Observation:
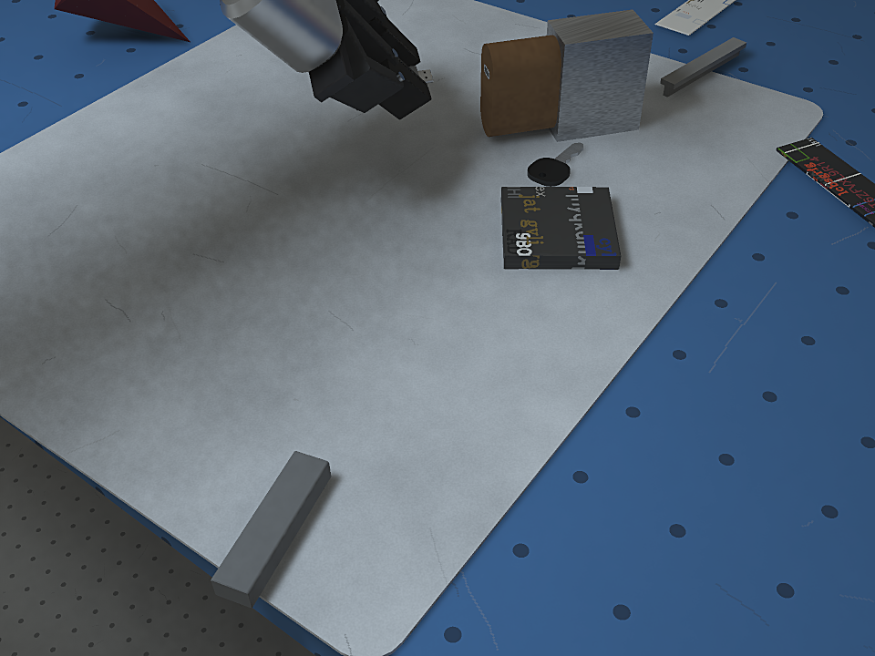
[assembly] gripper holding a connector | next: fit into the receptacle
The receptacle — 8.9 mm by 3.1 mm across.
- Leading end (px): (431, 75)
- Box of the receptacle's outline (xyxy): [484, 66, 489, 77]
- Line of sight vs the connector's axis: 79 degrees
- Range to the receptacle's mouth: 52.1 cm
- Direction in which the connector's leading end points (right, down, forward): [0.97, -0.17, 0.16]
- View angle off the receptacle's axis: 76 degrees
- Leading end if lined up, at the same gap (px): (431, 79)
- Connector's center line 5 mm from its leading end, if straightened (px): (422, 77)
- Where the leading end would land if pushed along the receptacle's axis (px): (486, 68)

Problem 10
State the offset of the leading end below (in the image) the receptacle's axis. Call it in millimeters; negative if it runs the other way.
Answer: -2

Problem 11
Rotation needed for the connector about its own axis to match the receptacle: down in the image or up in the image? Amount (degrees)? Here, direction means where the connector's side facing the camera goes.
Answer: Unclear from this view: probably between 28 degrees up and 0 degrees. A closer look or another angle would help.

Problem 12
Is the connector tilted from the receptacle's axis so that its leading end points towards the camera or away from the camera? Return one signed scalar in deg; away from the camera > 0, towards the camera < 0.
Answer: 0

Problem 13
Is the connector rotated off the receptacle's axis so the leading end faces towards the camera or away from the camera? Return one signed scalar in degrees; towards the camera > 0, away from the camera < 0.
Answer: 0
